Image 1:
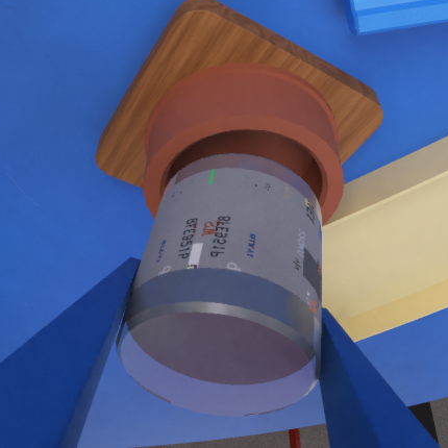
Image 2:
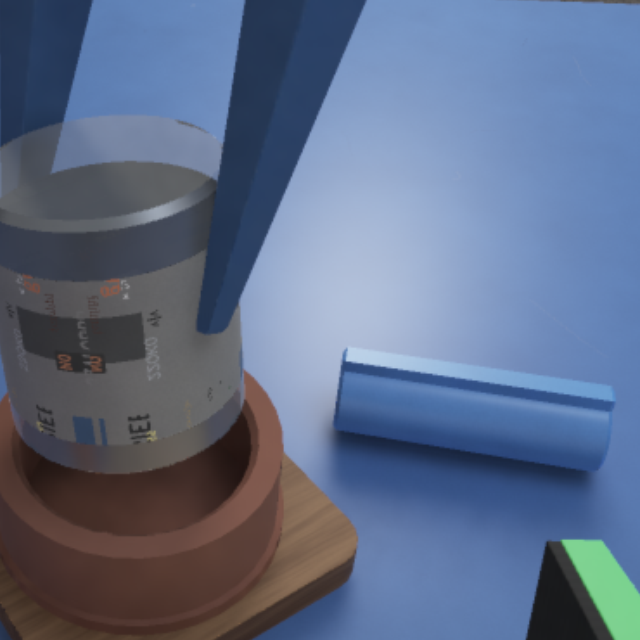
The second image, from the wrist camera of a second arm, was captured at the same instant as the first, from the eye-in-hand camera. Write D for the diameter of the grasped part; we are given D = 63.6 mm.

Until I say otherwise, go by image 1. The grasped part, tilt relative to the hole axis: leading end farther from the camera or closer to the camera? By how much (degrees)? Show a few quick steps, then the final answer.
Leading end at (241, 216)
50 mm back along its center line: (224, 316)
If it were straight, that would be at (246, 326)
The difference has a component of 9.1 px closer to the camera
At about 1.5 px/mm, that's 9.1 / 1.5 = 6.1 mm
Its rear end leans asin(6.1 / 50) = 7° that way, so its leading end points farther from the camera
Final answer: Farther, 7°

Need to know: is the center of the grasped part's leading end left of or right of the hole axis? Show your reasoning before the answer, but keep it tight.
Leading end at (241, 216), hole at (244, 194)
Gap along the axis ≈ 12.2 mm
Pushed straight in, it lands at (239, 193)
Its miss has a component of 4.3 px left
Scale that way ≈ 2.44 px/mm
Offset = 4.3 / 2.44 = 1.8 mm
Final answer: Left

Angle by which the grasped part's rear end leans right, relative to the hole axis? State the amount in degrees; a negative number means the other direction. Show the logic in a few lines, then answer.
Leading end at (241, 216)
50 mm back along its center line: (224, 316)
If it were straight, that would be at (246, 326)
The difference has a component of 20.9 px left
At about 2.99 px/mm, that's 20.9 / 2.99 = 7.0 mm
Its rear end leans asin(7.0 / 50) = 8° that way, so its leading end points right
Final answer: -8
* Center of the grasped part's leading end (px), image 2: (128, 401)
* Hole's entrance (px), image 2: (134, 434)
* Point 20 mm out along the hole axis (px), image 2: (133, 384)
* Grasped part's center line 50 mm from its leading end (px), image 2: (108, 242)
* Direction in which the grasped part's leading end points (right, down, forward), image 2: [0.10, 0.86, 0.50]
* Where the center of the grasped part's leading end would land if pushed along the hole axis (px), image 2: (129, 431)

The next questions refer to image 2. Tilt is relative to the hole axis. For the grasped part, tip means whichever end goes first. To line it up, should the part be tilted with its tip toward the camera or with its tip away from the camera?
Tilt it 10° with its tip away from the camera.

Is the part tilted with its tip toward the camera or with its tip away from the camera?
It's tilted 10° with its tip toward the camera.
